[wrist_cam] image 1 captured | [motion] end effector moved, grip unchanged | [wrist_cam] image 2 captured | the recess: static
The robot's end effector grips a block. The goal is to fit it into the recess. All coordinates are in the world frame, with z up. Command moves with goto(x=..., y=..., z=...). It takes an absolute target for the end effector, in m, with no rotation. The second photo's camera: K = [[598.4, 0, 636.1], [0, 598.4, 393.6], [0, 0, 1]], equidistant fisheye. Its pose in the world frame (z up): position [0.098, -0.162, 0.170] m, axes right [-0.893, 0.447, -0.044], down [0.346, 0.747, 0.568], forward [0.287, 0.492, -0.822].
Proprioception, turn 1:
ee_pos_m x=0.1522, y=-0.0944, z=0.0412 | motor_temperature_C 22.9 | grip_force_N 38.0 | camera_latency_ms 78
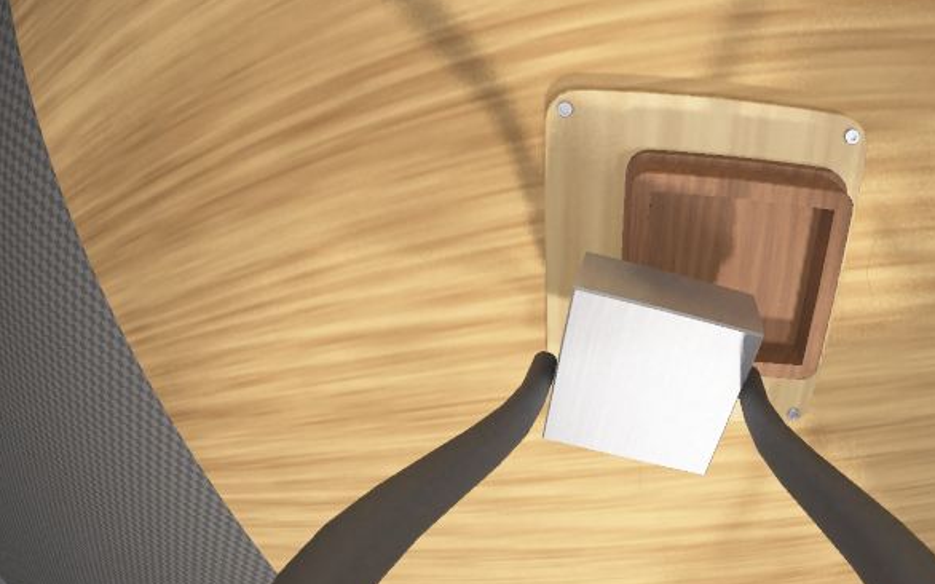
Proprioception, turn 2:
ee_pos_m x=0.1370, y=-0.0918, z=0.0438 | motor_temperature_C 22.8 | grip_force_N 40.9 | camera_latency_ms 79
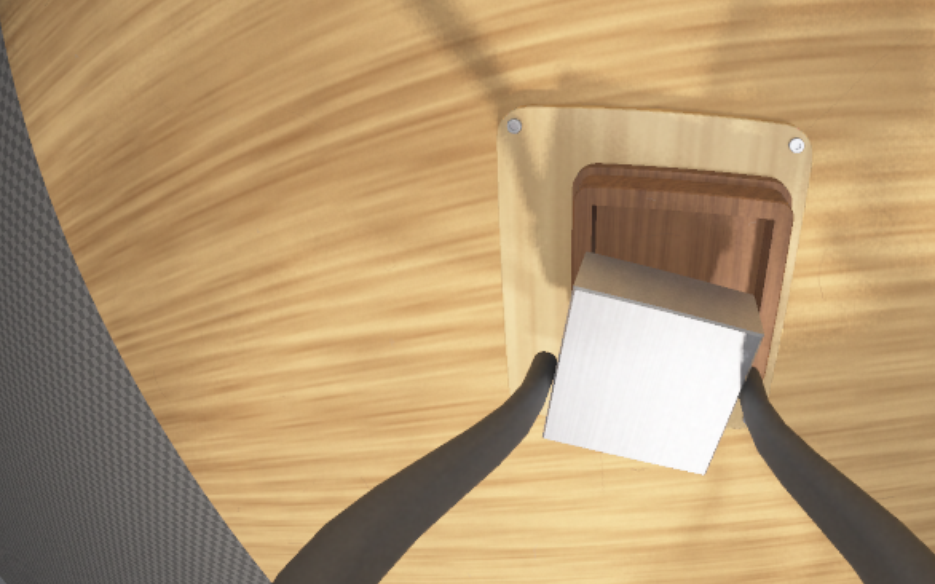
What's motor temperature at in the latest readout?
22.8 C
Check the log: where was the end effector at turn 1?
x=0.1522, y=-0.0944, z=0.0412
